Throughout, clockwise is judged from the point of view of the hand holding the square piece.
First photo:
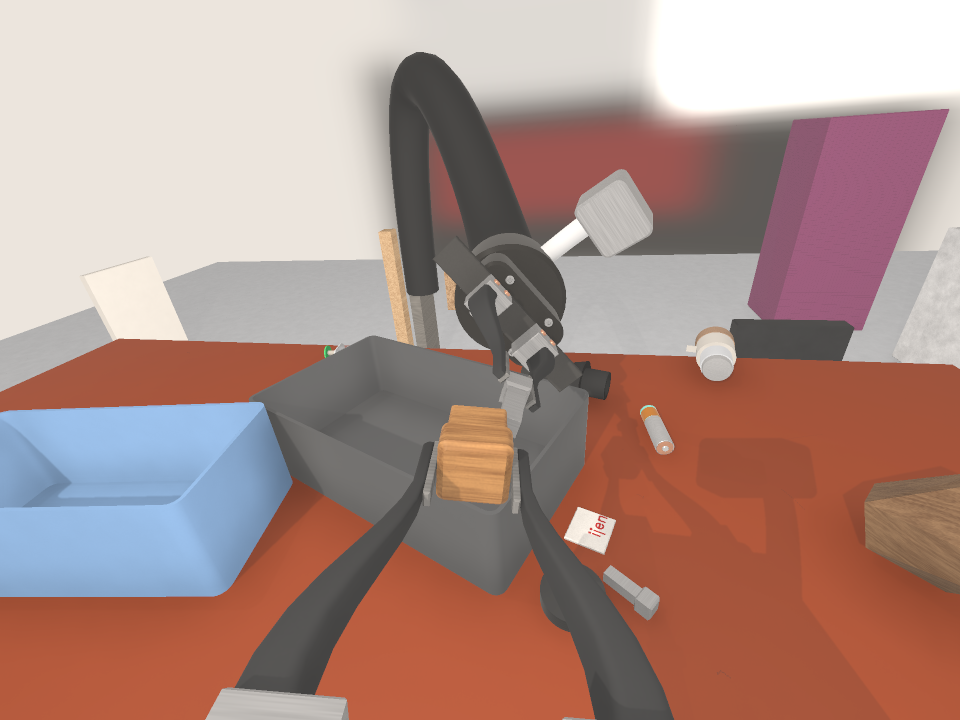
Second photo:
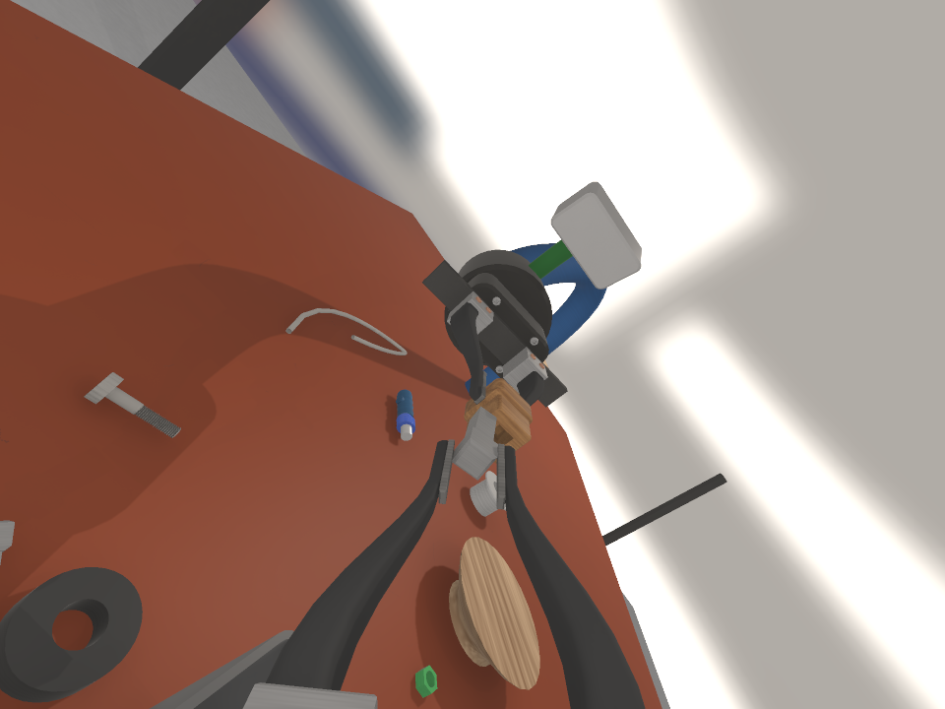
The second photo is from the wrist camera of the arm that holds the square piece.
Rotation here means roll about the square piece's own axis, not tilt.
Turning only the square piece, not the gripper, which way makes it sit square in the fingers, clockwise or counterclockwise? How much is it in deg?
31.6° counterclockwise
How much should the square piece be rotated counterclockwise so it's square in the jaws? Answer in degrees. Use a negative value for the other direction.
31.6
